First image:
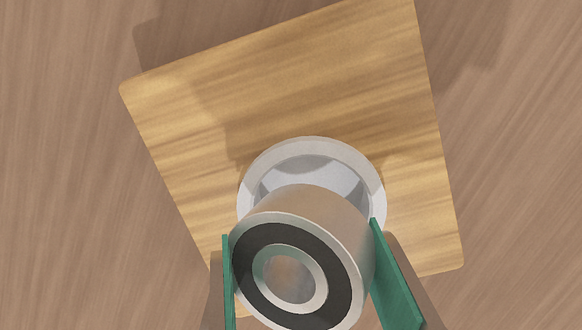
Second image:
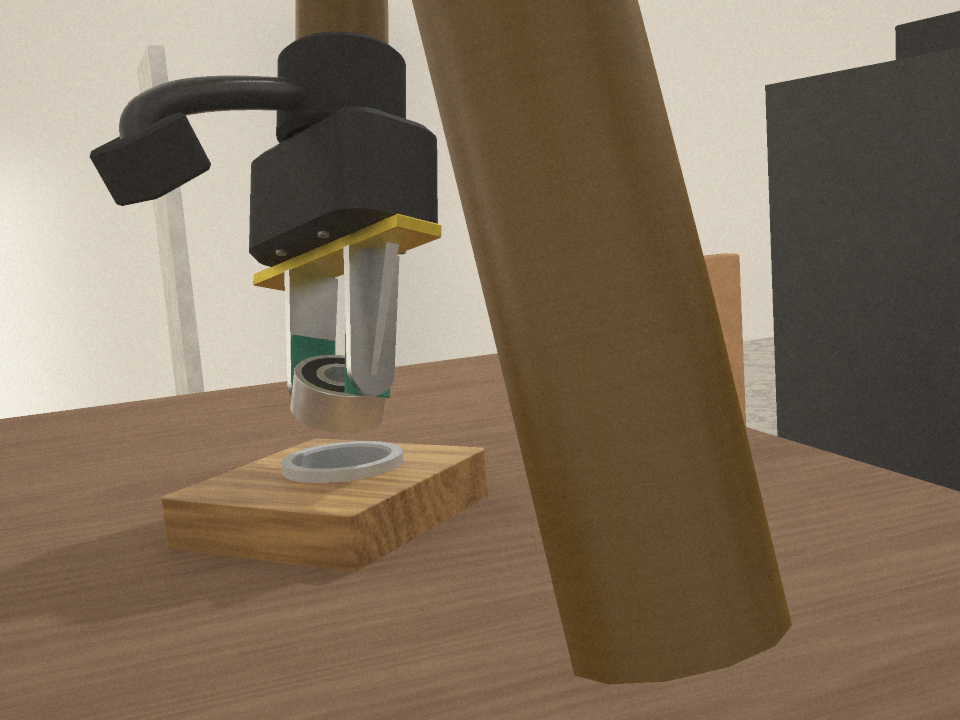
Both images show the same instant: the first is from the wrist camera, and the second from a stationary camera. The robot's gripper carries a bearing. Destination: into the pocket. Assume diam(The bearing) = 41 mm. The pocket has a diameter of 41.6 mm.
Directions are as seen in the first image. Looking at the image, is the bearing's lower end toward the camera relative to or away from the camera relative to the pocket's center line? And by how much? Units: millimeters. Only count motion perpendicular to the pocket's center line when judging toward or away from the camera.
0.0 mm
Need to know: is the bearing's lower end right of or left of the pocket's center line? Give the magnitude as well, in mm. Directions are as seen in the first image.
0.0 mm
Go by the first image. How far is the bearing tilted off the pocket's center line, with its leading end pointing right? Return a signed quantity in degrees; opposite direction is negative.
20
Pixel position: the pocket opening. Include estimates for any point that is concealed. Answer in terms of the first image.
(310, 211)
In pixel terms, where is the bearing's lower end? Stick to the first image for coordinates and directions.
(310, 244)
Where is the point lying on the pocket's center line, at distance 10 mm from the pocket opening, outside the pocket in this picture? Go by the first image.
(310, 226)
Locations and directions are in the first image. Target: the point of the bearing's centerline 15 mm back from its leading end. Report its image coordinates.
(292, 274)
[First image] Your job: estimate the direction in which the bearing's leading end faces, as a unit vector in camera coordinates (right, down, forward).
[0.39, -0.36, 0.85]
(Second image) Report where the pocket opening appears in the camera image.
(342, 455)
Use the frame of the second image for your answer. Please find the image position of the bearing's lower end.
(337, 410)
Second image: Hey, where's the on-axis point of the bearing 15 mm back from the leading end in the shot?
(341, 380)
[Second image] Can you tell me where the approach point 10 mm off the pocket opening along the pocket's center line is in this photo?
(339, 433)
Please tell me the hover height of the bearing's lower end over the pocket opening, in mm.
20.1 mm
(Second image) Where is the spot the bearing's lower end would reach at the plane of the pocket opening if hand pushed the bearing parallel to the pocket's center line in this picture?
(342, 455)
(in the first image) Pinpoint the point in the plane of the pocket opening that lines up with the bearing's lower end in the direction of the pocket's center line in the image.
(310, 211)
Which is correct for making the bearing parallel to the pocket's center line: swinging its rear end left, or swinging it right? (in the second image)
Left
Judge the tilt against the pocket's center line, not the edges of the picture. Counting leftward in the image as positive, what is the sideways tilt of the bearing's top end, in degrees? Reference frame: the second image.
-11°
